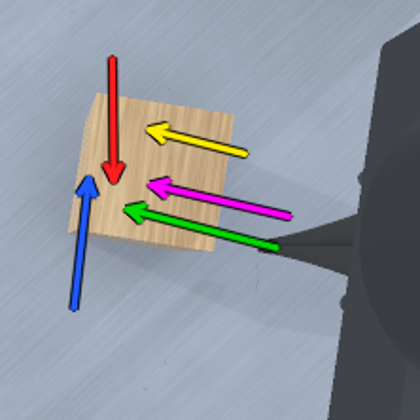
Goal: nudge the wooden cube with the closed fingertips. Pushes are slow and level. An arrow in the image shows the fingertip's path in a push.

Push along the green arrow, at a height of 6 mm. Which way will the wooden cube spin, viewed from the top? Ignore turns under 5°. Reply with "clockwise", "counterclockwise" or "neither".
clockwise
